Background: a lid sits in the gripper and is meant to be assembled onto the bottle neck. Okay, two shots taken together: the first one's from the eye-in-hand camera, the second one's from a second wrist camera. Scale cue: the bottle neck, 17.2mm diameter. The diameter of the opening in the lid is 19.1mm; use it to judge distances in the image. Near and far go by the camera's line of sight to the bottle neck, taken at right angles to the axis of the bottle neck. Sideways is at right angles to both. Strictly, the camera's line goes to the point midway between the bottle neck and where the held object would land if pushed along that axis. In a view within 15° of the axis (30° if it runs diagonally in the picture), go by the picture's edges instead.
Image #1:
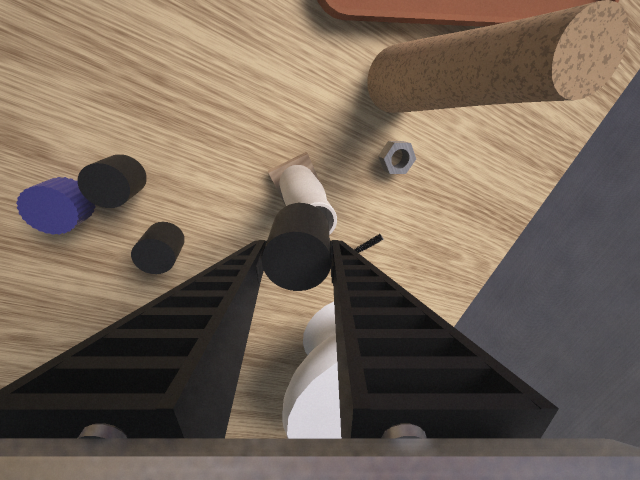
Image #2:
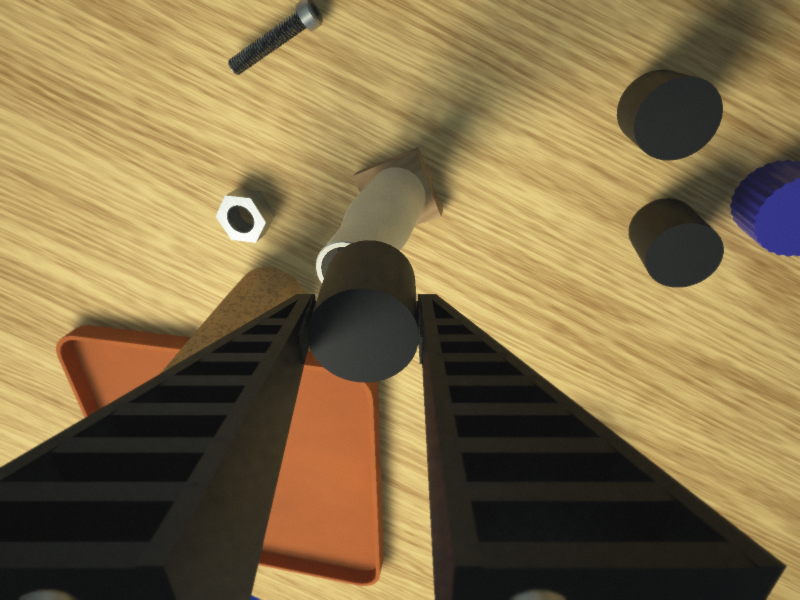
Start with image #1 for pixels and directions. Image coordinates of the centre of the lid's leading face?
(301, 228)

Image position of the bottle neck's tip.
(317, 221)

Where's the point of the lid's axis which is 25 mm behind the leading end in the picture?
(296, 261)

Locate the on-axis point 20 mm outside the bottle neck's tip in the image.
(328, 242)

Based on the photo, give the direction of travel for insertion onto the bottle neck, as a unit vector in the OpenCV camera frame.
[-0.20, -0.43, 0.88]

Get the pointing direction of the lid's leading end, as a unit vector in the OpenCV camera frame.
[0.00, -0.47, 0.88]

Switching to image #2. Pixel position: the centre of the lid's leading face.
(370, 282)

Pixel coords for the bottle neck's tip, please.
(346, 271)

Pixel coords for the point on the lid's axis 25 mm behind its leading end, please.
(363, 335)

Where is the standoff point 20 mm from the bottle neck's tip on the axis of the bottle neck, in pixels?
(321, 309)

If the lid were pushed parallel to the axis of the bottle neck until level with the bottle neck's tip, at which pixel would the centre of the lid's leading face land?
(375, 272)

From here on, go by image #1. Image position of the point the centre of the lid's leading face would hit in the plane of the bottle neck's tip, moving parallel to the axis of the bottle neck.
(299, 224)

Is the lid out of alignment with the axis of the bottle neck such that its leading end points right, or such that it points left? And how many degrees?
Right, 11°

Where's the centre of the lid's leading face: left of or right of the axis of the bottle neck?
Left

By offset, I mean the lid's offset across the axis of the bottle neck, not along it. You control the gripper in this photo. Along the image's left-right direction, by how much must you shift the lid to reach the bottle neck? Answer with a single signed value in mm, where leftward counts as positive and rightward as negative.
-7.5 mm

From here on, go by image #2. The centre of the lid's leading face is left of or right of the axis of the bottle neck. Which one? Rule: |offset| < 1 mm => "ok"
Right

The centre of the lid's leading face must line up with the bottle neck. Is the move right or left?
Left
